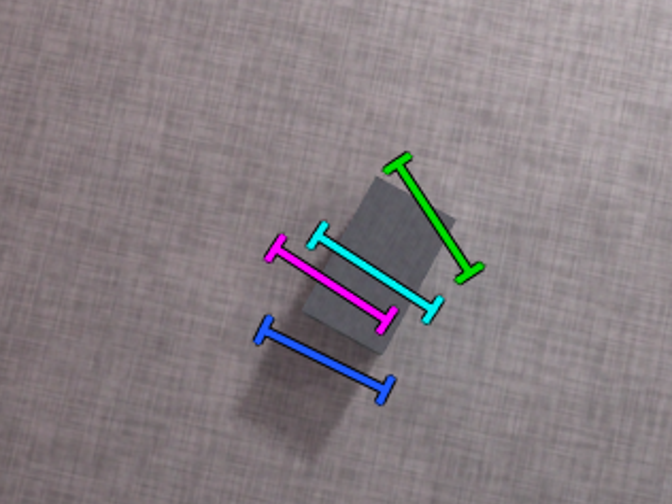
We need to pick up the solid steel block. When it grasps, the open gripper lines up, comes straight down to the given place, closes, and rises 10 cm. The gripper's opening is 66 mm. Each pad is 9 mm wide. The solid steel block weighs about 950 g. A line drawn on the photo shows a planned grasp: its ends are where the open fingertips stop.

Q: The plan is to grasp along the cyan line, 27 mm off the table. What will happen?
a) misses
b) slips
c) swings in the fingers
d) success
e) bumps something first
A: d
